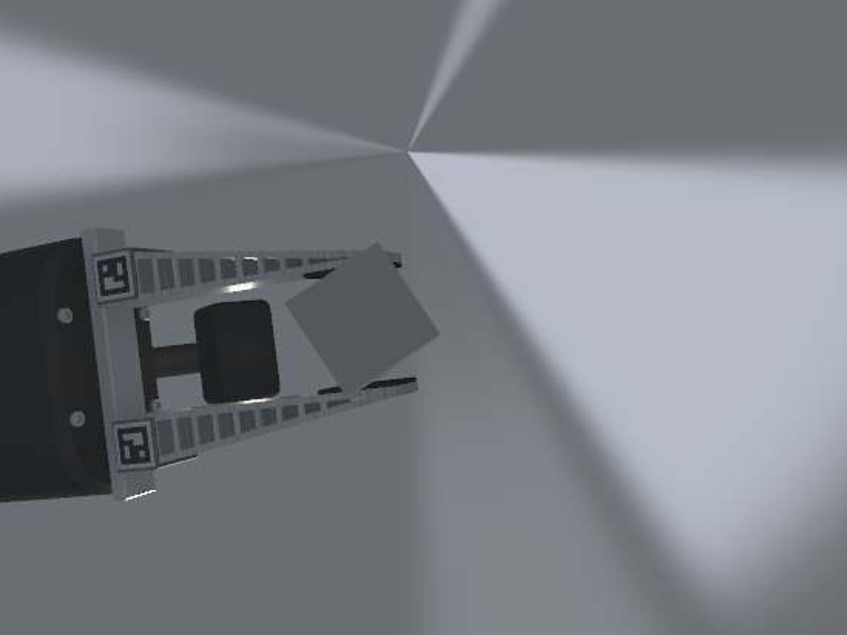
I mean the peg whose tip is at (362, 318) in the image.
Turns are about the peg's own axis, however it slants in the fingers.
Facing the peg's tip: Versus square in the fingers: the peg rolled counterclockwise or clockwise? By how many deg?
26° counterclockwise
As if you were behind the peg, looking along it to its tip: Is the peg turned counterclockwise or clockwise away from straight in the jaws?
Clockwise
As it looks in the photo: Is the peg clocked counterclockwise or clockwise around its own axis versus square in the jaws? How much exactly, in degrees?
26° counterclockwise
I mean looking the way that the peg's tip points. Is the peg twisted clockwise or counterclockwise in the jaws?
Clockwise
